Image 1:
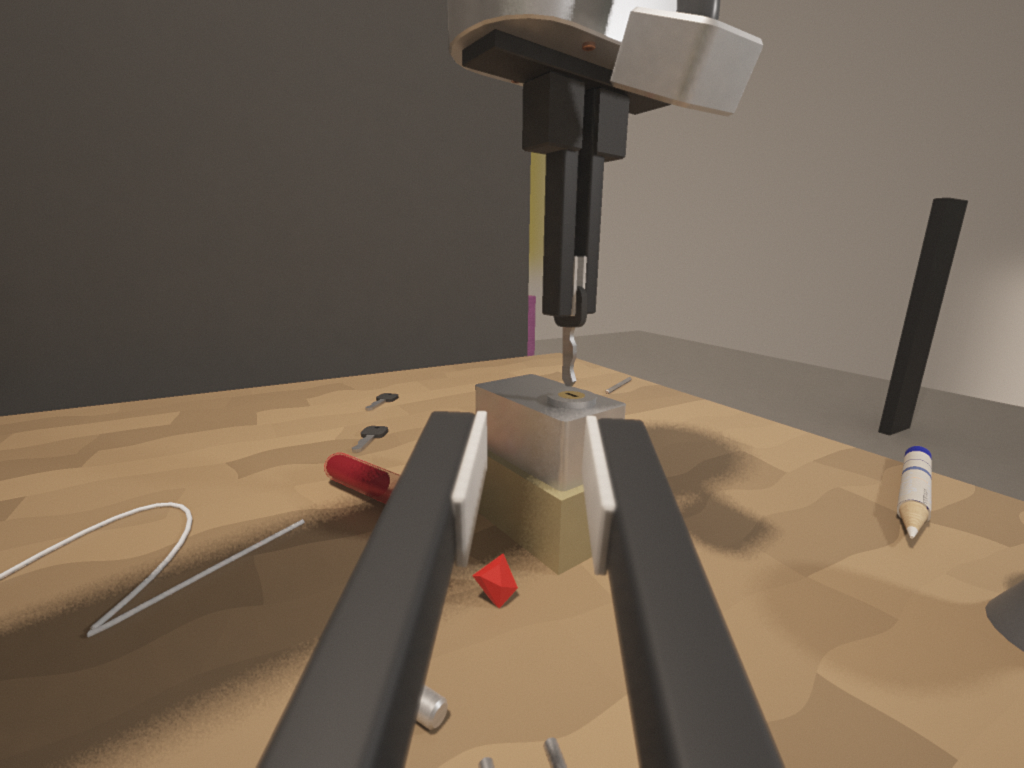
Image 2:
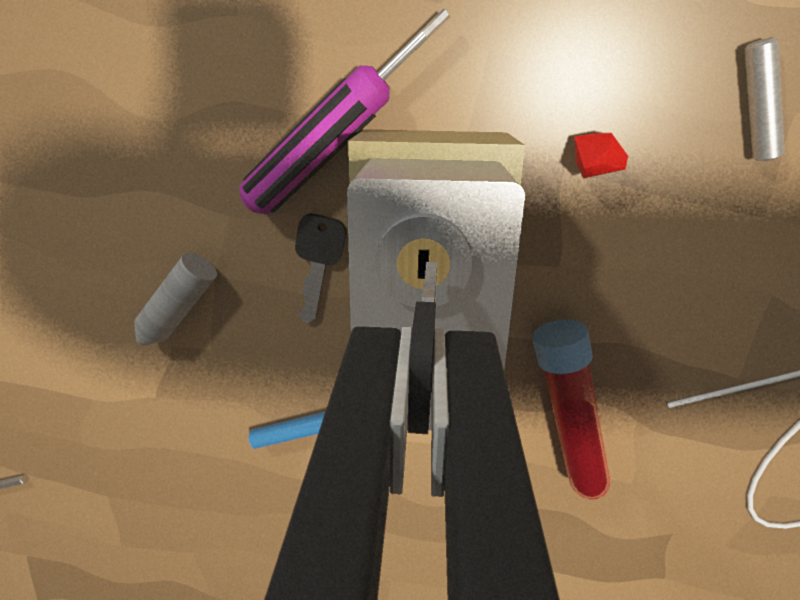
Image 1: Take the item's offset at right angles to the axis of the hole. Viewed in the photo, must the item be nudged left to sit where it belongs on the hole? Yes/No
No
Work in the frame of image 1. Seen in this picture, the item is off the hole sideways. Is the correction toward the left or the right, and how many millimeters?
Toward the right, 1.3 mm
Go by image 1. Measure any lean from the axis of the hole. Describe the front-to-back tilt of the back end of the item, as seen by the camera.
Leaning away from the camera
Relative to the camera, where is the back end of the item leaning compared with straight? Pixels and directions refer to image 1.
Away from the camera
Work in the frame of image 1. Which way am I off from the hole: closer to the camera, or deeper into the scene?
Closer to the camera.
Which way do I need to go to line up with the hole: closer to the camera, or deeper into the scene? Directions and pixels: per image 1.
Deeper into the scene.
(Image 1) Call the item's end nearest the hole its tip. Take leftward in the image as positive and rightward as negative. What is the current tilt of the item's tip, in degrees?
-2°
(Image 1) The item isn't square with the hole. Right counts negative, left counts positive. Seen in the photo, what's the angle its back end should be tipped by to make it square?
-2°
